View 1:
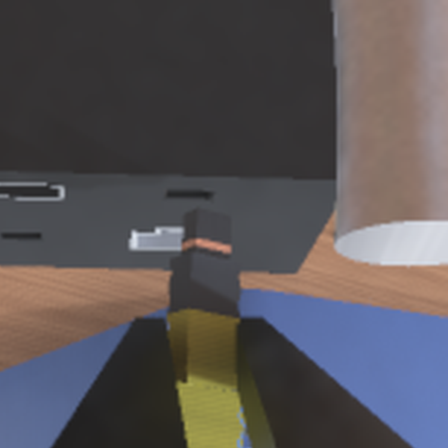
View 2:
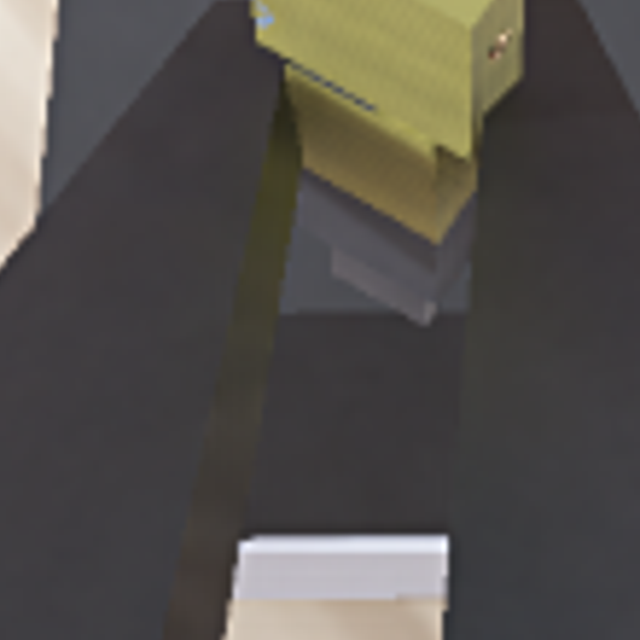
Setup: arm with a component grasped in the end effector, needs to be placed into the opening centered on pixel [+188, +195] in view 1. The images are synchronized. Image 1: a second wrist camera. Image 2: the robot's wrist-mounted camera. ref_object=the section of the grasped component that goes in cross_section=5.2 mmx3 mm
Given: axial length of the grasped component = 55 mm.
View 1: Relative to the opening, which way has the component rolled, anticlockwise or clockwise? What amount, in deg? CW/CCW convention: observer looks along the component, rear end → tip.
31° clockwise

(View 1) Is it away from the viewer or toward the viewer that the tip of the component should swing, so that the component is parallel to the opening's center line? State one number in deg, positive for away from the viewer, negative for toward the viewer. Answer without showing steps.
-1

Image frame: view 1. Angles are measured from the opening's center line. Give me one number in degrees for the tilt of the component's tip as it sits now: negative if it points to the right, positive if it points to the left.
-2°

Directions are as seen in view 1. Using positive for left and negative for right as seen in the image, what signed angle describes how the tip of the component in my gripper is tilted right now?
-2°

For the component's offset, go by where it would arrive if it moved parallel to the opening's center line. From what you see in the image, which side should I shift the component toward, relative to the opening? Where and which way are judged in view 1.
The left

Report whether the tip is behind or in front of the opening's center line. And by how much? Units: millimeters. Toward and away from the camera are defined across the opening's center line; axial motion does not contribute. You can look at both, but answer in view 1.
8.1 mm in front

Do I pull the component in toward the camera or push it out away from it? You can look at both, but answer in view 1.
Push it out away from the camera, 8.1 mm.

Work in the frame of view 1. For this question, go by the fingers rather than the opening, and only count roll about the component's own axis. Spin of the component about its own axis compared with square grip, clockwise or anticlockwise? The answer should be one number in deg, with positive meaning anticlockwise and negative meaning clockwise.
-31
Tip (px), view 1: [207, 214]
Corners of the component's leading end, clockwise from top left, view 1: [183, 213], [197, 207], [231, 216], [216, 221]
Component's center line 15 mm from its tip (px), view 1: [203, 332]
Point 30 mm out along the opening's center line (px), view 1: [186, 424]
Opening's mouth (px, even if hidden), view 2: [440, 165]
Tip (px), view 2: [396, 276]
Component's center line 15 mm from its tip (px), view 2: [391, 138]
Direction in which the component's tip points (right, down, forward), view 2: [-0.05, 0.51, 0.86]
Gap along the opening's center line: 5.1 mm
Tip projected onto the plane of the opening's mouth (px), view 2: [401, 318]
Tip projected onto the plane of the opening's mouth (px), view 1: [207, 175]

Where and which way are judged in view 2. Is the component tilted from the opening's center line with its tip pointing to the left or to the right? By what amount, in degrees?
2° left

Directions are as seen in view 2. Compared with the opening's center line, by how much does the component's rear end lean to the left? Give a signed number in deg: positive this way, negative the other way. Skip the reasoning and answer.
-2
